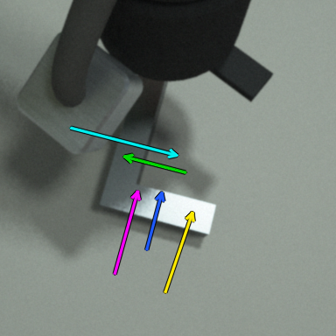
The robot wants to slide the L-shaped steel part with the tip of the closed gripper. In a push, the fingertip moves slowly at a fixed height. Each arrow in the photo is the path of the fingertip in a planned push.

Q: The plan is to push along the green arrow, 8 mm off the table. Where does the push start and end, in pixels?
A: From (185, 172) to (124, 156)

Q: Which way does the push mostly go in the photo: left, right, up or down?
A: left

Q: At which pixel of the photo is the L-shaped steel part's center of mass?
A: (148, 160)

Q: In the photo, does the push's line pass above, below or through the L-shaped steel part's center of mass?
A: Through it

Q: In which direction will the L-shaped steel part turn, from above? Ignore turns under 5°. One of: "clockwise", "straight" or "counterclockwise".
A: straight
